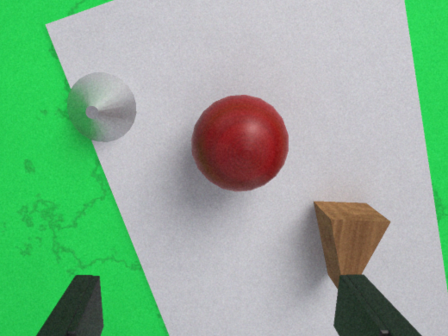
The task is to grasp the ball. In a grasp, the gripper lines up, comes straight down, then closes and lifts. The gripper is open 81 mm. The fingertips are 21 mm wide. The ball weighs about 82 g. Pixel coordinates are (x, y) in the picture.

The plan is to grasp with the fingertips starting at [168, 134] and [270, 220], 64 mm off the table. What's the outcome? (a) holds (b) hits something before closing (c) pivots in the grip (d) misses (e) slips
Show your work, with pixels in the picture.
Way in: clear.
Between the pads: nothing. They close 2 mm short of it.
Answer: d
